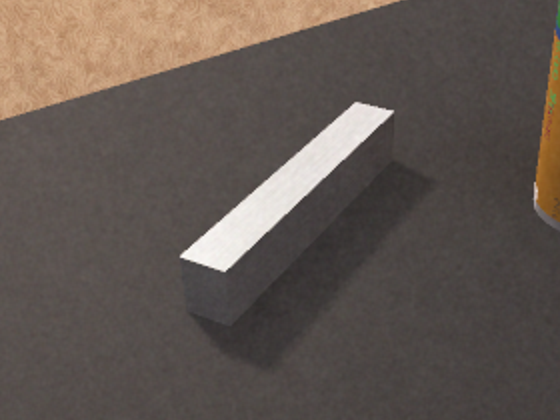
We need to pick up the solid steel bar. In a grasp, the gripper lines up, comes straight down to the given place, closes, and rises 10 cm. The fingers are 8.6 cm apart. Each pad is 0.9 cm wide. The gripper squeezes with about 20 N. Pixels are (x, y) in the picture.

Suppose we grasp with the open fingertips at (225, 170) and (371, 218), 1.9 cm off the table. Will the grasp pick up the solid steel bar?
Yes.
